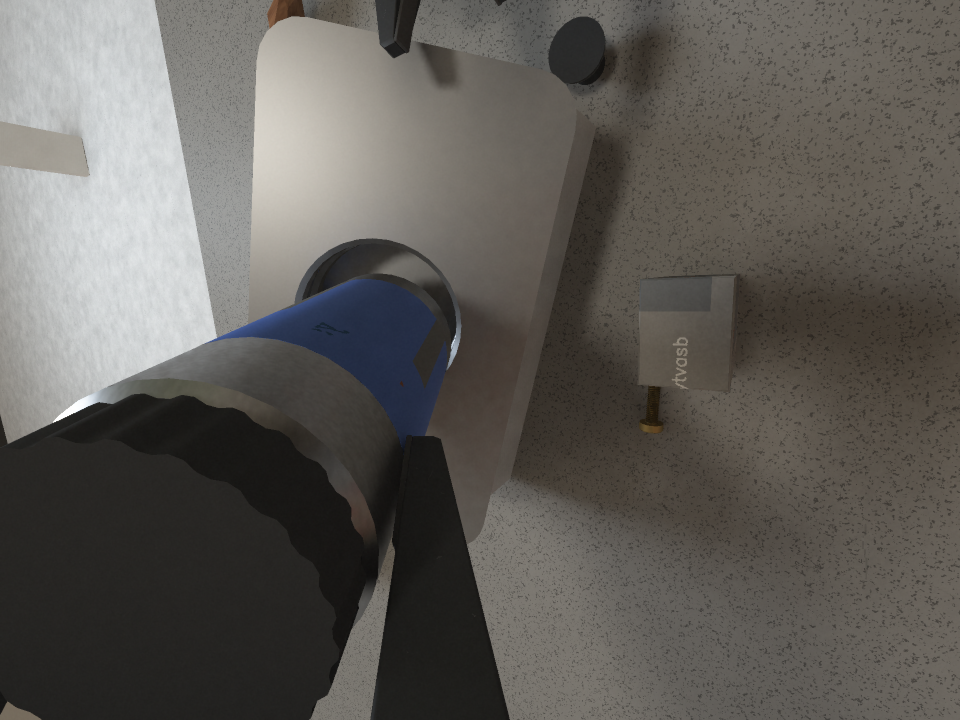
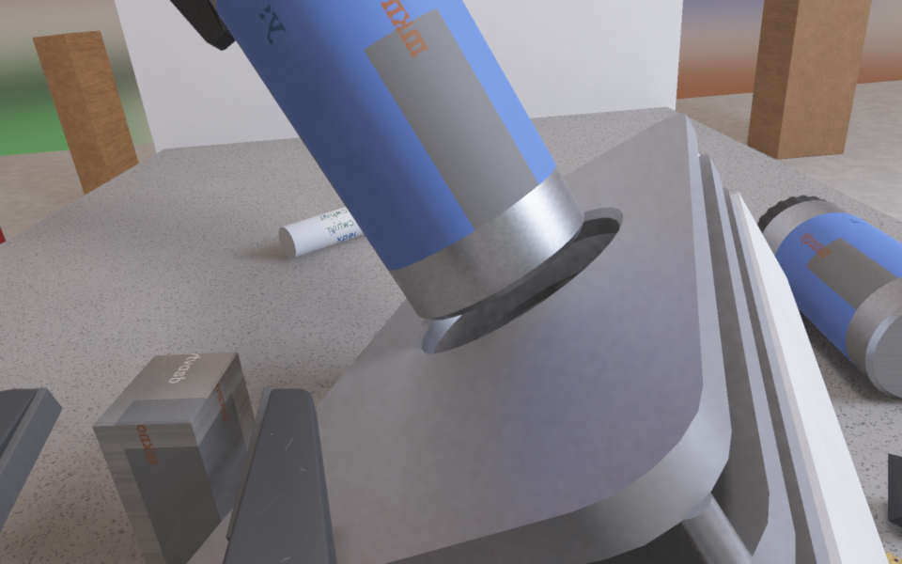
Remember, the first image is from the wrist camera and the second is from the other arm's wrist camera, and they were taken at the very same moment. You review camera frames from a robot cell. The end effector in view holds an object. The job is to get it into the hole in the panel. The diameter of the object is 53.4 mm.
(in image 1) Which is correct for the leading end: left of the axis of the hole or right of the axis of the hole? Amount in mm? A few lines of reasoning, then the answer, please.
Leading end at (384, 341), hole at (377, 324)
Gap along the axis ≈ 2.2 mm
Pushed straight in, it lands at (385, 339)
Its miss has a component of 6.5 px right
Scale that way ≈ 2.53 px/mm
Offset = 6.5 / 2.53 = 2.6 mm
Answer: 2.6 mm right

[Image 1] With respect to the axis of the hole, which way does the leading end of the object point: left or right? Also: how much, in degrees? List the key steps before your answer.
Leading end at (384, 341)
50 mm back along its center line: (342, 388)
If it were straight, that would be at (348, 388)
The difference has a component of 6.4 px left
At about 3.49 px/mm, that's 6.4 / 3.49 = 1.8 mm
Its rear end leans asin(1.8 / 50) = 2° that way, so its leading end points right
Answer: 2° right

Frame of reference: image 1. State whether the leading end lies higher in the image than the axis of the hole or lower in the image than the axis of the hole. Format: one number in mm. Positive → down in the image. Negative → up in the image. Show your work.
Leading end at (384, 341), hole at (377, 324)
Gap along the axis ≈ 2.2 mm
Pushed straight in, it lands at (385, 339)
Its miss has a component of 15.1 px down in the image
Scale that way ≈ 2.46 px/mm
Offset = 15.1 / 2.46 = 6.1 mm
Answer: +6.1
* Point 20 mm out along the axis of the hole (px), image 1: (365, 338)
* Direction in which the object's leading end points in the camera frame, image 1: [0.04, -0.31, 0.95]
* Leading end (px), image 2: (501, 268)
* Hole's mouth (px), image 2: (512, 277)
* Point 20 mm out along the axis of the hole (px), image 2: (471, 215)
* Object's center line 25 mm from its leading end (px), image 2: (454, 191)
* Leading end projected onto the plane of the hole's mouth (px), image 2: (505, 274)

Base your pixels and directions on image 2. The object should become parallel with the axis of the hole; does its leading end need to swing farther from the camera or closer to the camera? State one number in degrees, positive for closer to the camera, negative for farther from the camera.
+1
